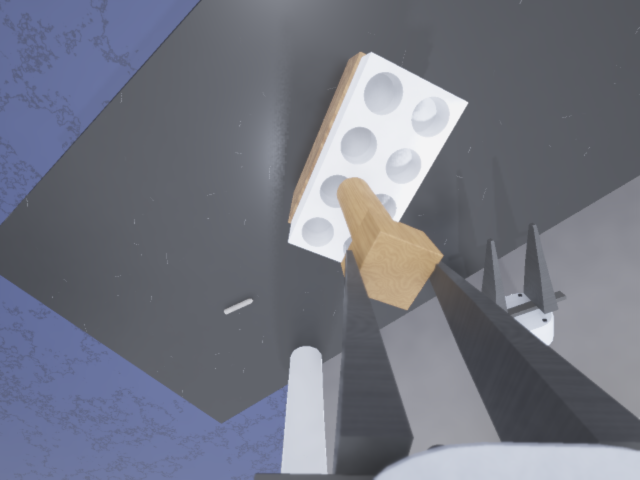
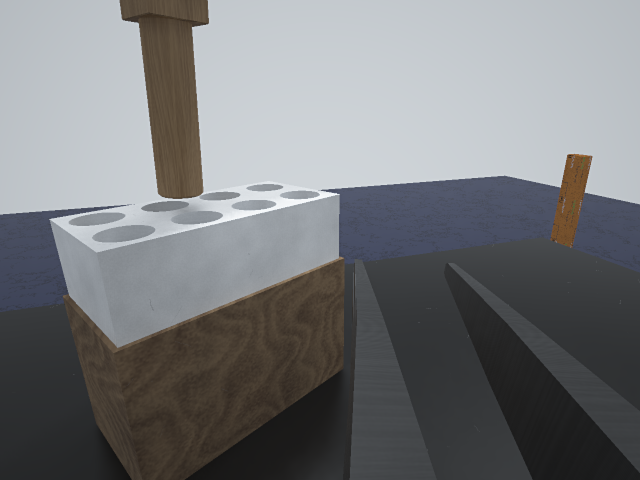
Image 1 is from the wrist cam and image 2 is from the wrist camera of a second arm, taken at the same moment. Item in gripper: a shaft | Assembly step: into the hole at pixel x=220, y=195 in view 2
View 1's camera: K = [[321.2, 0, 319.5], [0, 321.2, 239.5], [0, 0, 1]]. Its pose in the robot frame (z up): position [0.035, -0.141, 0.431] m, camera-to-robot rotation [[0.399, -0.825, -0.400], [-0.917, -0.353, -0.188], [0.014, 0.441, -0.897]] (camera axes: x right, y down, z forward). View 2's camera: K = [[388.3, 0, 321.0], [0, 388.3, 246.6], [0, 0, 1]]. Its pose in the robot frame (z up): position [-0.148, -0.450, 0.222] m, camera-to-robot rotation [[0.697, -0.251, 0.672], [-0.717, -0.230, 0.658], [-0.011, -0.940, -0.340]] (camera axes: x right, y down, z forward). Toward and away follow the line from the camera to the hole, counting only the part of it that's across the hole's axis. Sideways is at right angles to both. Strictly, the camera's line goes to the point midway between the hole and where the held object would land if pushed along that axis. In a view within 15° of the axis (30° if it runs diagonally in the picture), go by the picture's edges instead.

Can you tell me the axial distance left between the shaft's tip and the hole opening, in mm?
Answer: 8.8

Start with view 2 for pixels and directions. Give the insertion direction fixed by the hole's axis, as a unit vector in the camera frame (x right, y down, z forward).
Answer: [0.01, 0.94, 0.34]

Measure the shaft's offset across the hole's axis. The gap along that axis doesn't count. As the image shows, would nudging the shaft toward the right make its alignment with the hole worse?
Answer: No

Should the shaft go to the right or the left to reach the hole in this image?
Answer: The right

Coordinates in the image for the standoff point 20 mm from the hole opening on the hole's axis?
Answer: (217, 169)

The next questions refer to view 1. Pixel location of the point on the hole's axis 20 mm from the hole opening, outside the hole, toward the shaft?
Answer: (361, 150)

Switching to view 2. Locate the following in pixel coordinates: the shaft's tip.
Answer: (181, 194)

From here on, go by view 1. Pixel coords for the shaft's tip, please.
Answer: (353, 193)

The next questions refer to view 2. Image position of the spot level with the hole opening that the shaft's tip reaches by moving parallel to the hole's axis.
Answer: (183, 206)

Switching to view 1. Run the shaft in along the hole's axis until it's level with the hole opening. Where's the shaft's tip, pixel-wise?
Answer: (352, 189)

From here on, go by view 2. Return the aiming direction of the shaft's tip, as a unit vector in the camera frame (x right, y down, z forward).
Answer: [-0.04, 0.93, 0.35]

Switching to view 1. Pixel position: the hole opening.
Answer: (358, 146)

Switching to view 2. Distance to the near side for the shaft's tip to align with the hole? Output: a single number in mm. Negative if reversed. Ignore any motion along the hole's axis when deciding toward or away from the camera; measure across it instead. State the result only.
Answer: -27.2

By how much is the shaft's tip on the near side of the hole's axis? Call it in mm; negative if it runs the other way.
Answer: 27.2

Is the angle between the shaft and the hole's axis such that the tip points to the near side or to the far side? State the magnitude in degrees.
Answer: 1.7° to the far side

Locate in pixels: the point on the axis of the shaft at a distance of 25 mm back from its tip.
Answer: (177, 156)

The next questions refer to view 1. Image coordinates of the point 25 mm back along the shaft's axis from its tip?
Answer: (358, 202)

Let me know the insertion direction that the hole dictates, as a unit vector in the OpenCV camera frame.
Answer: [-0.01, -0.44, 0.90]

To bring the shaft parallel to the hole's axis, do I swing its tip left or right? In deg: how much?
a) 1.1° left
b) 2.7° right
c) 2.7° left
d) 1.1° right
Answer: b
